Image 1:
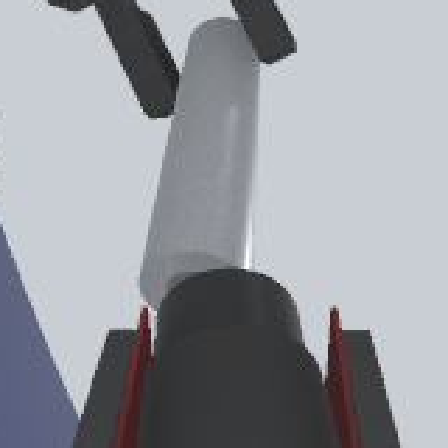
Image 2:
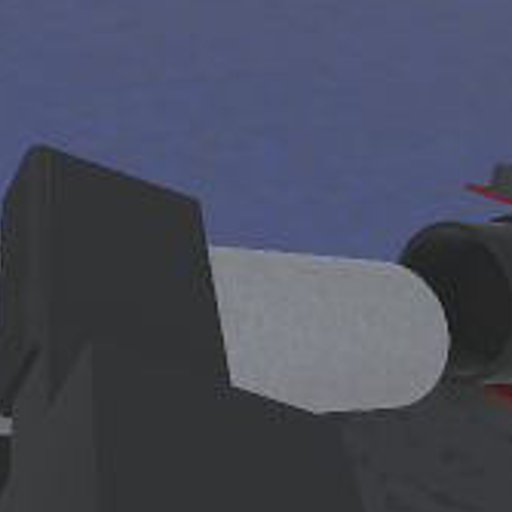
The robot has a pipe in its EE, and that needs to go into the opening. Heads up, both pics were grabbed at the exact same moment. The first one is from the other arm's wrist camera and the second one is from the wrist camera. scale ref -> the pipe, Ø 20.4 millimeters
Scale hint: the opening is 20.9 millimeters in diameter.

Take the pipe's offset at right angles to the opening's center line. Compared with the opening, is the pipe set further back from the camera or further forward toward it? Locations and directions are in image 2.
Further back

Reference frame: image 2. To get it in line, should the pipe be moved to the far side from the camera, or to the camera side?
To the camera side, 3.5 mm.

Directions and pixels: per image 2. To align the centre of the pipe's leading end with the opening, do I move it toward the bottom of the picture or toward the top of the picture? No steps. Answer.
Up

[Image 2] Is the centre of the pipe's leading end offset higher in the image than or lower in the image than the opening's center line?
Lower

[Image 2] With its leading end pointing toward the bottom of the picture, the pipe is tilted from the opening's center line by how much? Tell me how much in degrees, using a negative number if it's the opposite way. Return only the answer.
1

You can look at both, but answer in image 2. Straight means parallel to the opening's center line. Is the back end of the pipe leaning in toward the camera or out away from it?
toward

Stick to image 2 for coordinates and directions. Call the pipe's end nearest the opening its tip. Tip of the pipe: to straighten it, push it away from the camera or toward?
Toward
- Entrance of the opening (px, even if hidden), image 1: (227, 324)
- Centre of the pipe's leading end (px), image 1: (194, 290)
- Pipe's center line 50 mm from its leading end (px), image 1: (214, 126)
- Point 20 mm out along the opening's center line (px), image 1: (222, 256)
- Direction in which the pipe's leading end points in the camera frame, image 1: [-0.03, 0.51, -0.86]
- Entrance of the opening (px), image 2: (453, 301)
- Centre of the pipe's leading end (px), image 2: (382, 333)
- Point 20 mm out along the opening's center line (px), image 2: (357, 302)
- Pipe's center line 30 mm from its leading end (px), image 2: (264, 331)
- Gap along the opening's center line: 12.0 mm
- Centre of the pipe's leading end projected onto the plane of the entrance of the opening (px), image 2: (438, 331)
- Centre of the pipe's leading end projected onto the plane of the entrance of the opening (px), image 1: (195, 333)
